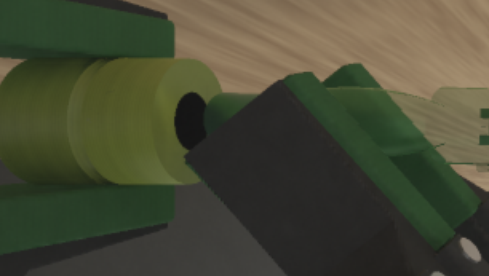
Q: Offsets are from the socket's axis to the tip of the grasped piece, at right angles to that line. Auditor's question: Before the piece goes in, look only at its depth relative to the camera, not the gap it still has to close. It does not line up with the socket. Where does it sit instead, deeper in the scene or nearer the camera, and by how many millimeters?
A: Deeper in the scene, 3.2 mm
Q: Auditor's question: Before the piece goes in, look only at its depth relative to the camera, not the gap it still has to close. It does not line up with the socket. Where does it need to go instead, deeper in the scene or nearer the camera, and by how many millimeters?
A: Nearer the camera, 3.2 mm
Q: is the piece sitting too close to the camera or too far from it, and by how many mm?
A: too far from the camera, 3.2 mm
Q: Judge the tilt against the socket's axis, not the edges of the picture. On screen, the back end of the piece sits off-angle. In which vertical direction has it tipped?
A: Down
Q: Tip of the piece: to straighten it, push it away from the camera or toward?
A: Toward
